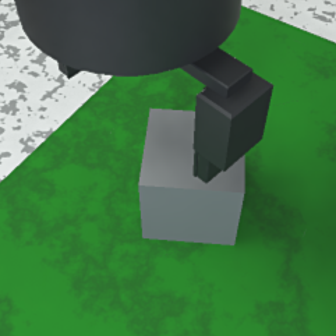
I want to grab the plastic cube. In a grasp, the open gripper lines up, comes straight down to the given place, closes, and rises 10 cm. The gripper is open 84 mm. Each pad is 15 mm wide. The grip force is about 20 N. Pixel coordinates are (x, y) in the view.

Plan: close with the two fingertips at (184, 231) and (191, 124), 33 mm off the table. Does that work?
Yes.
